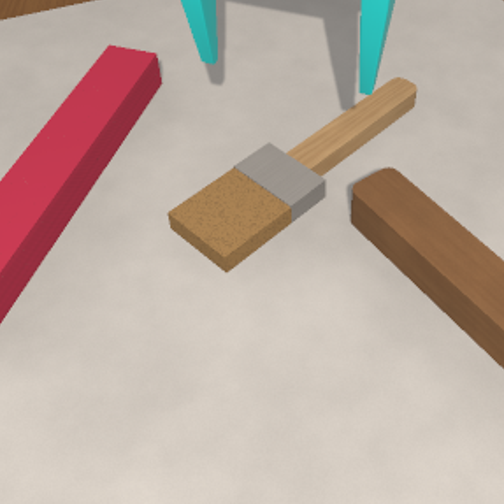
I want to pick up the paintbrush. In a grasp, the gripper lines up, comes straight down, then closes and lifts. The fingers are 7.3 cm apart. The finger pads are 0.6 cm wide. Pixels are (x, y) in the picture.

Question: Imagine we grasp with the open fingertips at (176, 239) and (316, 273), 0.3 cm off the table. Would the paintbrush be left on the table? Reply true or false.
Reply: true
